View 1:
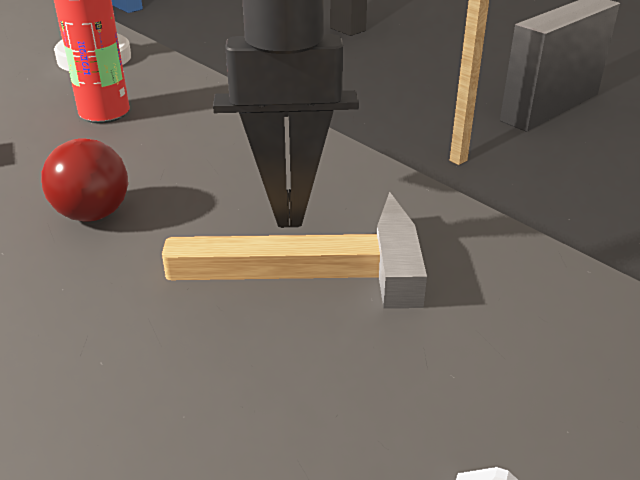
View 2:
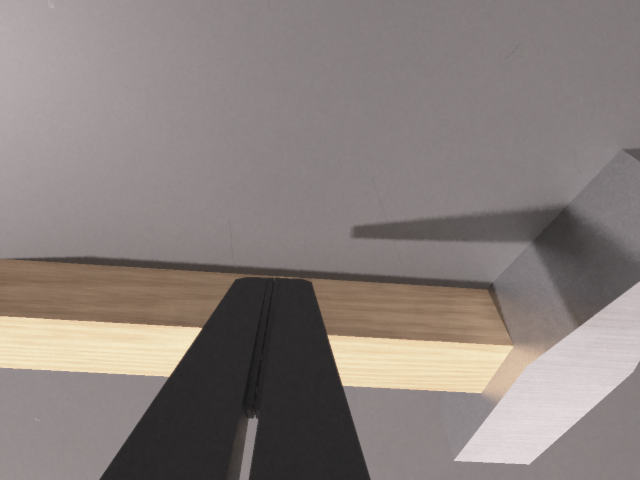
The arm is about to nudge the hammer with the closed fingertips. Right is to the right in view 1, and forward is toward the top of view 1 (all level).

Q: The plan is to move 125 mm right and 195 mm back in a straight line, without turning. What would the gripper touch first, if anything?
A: The hammer
